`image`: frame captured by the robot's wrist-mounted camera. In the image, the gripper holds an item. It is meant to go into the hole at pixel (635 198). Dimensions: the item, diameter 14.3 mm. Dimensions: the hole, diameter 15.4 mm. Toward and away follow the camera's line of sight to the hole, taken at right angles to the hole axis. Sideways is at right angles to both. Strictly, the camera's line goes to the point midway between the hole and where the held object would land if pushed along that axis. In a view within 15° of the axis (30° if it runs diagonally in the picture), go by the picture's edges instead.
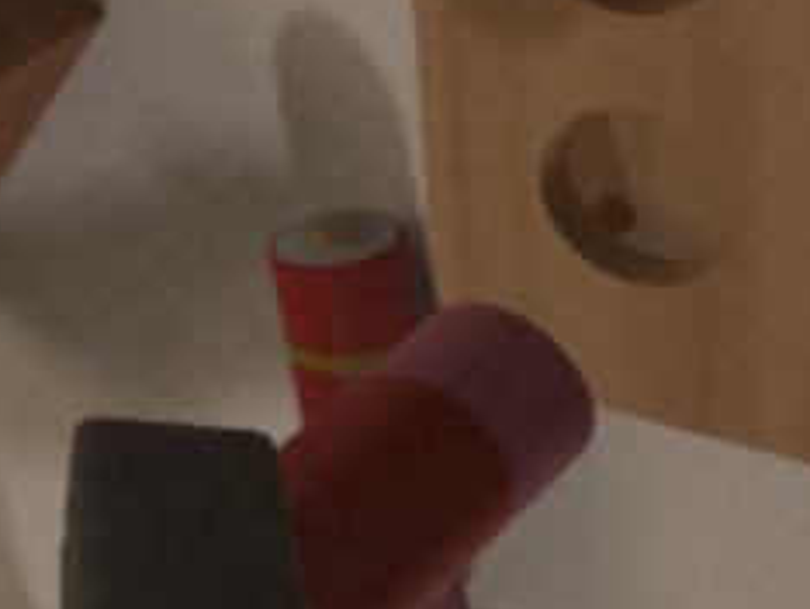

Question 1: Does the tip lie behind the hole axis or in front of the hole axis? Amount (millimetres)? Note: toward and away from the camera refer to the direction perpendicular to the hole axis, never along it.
behind, 8.2 mm

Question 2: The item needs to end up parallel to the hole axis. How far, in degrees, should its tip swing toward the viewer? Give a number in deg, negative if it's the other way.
-6

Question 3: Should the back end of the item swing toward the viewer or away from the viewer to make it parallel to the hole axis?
toward

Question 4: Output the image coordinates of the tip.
(507,381)

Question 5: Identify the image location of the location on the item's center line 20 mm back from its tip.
(347,527)

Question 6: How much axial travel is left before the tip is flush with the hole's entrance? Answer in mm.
16.3 mm

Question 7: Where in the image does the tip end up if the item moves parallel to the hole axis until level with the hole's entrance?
(606,285)
